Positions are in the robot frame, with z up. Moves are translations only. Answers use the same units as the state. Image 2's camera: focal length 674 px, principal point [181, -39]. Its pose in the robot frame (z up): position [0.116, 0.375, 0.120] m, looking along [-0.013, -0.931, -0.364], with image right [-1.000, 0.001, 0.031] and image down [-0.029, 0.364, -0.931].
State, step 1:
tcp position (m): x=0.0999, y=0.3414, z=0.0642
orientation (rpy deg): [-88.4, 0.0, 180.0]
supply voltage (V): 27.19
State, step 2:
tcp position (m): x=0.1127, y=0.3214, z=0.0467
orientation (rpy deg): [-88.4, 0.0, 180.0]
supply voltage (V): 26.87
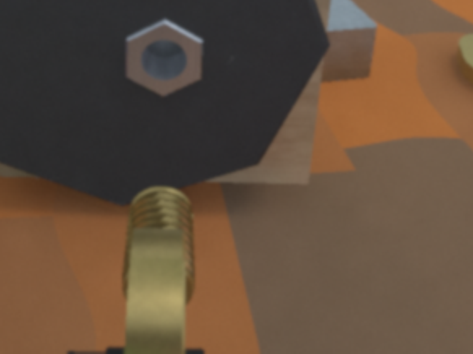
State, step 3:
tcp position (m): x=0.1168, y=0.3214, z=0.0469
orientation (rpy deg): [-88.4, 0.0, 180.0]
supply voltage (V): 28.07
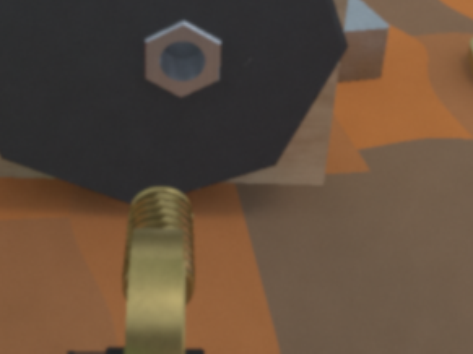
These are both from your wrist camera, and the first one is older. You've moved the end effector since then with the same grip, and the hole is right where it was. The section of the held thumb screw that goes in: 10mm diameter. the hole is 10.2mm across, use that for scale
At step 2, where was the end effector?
x=0.1127, y=0.3214, z=0.0467
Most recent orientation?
[-88.4, 0.0, 180.0]
